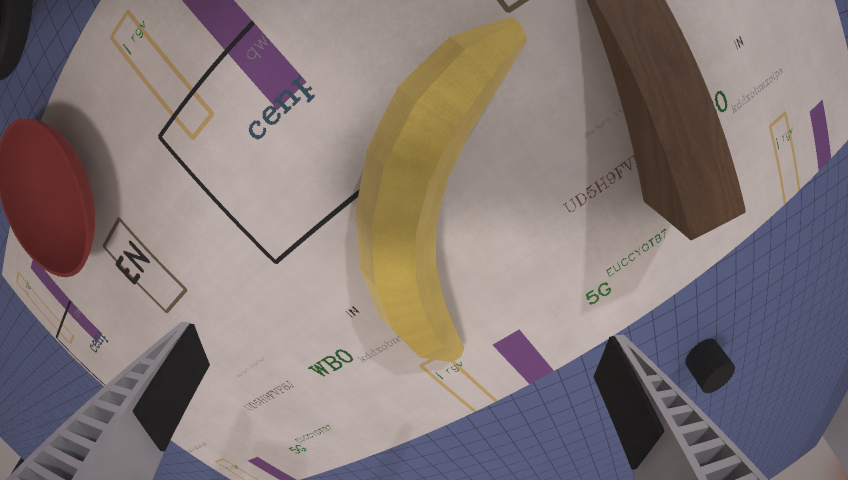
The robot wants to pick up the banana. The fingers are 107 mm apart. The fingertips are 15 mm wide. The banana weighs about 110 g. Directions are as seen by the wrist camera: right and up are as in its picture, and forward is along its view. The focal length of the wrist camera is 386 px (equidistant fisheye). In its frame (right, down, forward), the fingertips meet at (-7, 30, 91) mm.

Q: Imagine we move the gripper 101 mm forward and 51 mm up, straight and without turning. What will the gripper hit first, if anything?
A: The table

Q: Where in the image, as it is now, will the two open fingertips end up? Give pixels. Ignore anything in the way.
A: (306, 195) and (515, 199)

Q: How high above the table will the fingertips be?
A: -13 mm
